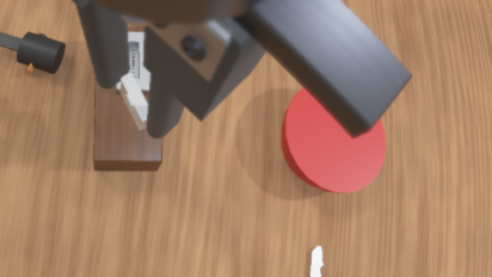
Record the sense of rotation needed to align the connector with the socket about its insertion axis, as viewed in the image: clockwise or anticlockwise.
clockwise
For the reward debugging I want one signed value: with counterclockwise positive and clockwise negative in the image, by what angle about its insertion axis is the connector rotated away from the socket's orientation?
25°
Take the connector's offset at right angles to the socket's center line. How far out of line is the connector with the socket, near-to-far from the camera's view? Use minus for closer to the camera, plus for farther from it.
-28.4 mm
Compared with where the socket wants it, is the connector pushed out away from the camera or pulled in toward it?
Pulled in
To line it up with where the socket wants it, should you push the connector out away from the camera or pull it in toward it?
Push out
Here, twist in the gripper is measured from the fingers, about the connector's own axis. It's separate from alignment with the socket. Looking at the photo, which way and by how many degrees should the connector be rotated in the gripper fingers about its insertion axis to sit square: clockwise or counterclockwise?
counterclockwise, 19°
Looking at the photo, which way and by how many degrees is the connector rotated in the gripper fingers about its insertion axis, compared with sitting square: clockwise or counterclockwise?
clockwise, 19°
